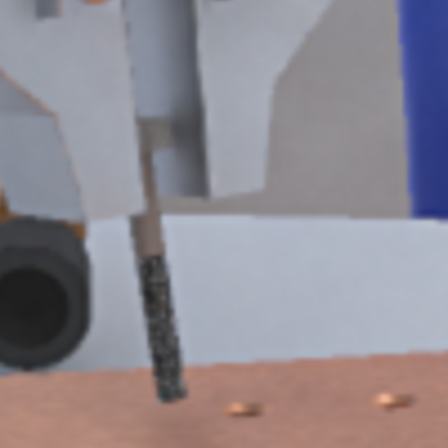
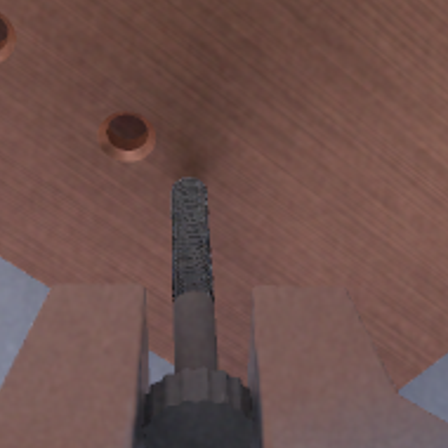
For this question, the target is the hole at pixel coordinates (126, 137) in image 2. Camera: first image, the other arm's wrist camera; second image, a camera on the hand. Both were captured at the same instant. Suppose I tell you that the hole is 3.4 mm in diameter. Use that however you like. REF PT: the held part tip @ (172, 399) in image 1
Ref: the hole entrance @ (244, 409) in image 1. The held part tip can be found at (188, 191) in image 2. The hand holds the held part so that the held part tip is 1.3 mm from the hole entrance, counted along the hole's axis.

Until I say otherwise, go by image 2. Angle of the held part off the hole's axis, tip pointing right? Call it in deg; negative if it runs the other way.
-3
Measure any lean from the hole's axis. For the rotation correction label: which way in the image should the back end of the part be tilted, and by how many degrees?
Left, 3°
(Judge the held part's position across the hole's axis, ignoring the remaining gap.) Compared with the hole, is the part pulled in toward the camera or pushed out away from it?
Pushed out
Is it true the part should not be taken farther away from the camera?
Yes
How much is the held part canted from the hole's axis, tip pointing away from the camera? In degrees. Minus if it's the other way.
-3
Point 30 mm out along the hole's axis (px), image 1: (221, 80)
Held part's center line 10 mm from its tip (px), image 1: (155, 292)
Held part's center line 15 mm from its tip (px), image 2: (194, 319)
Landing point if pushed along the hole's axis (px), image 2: (189, 182)
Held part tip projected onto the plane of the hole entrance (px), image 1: (173, 413)
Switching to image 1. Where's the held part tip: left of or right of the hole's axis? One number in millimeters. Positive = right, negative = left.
-6.5
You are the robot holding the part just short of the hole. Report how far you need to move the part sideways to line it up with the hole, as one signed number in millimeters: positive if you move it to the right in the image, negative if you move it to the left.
+6.5 mm
